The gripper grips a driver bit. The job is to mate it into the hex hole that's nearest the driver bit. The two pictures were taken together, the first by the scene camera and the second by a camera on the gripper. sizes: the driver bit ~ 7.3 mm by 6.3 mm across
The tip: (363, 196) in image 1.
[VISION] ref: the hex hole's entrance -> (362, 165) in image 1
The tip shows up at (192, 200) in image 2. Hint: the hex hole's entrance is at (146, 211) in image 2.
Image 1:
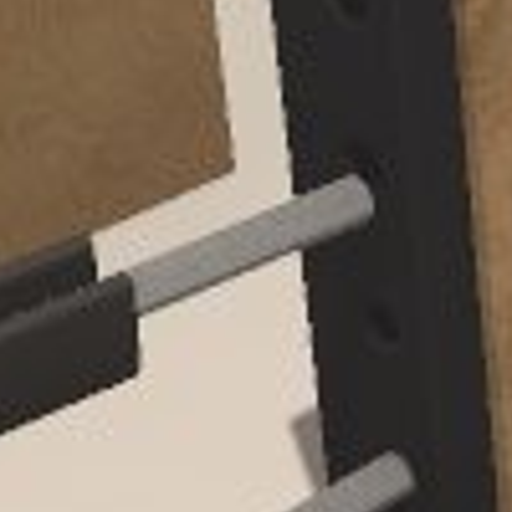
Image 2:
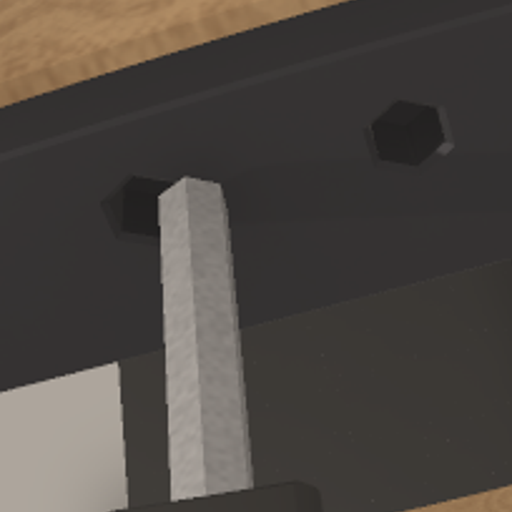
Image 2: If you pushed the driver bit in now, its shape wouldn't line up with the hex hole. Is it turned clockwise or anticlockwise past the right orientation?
It's turned clockwise past it.
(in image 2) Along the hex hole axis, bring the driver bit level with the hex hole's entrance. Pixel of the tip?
(192, 197)
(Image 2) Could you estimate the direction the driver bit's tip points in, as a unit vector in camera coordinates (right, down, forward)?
[0.00, -0.74, 0.68]
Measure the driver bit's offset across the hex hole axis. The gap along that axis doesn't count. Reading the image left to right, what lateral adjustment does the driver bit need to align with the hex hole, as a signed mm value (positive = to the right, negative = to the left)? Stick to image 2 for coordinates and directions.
-4.7 mm
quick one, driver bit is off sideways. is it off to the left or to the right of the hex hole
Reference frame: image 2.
to the right
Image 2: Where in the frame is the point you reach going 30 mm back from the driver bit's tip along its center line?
(209, 430)
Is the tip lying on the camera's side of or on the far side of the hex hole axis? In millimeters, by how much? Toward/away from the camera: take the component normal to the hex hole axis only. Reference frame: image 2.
camera's side, 1.7 mm
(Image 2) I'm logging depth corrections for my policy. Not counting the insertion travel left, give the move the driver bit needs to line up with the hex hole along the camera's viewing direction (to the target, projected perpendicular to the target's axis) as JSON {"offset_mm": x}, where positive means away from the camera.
{"offset_mm": 1.7}
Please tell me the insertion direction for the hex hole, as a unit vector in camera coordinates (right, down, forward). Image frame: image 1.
[0.70, -0.36, 0.62]
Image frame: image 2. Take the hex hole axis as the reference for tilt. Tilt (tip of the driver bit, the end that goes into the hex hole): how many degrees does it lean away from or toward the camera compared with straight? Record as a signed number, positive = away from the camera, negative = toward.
-6°
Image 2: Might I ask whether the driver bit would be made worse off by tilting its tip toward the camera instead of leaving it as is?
Yes
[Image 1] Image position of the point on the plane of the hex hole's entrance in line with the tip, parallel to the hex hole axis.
(365, 195)
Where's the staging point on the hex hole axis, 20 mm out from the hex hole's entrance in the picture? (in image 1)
(254, 221)
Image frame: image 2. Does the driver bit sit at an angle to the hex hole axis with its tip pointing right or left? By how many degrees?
left, 2°
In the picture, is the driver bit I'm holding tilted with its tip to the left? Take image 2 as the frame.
Yes
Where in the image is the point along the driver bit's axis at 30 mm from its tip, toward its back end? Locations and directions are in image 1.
(185, 271)
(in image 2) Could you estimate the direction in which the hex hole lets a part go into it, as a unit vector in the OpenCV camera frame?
[0.04, -0.65, 0.75]
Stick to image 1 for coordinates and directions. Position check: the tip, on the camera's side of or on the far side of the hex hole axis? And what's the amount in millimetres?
far side, 3.0 mm
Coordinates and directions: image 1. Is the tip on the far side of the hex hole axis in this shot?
yes
